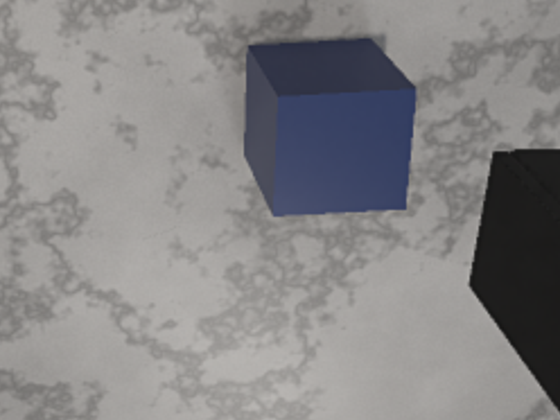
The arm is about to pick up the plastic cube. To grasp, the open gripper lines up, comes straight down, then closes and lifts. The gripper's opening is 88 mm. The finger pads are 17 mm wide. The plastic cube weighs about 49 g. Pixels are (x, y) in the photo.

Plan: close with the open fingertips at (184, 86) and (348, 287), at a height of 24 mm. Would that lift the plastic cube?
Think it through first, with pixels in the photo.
Way in: clear.
The fingers overlap it by 14 mm from their tips.
They meet a corner or a slope.
That's too steep for friction to hold.
Answer: No.
